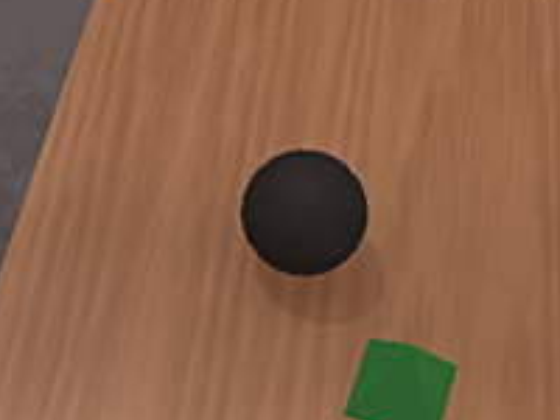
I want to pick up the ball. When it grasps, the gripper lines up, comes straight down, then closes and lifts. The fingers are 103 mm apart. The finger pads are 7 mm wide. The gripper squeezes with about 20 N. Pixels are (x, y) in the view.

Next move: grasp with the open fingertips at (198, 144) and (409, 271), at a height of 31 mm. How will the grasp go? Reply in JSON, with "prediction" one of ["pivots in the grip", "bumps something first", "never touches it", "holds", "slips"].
{"prediction": "holds"}
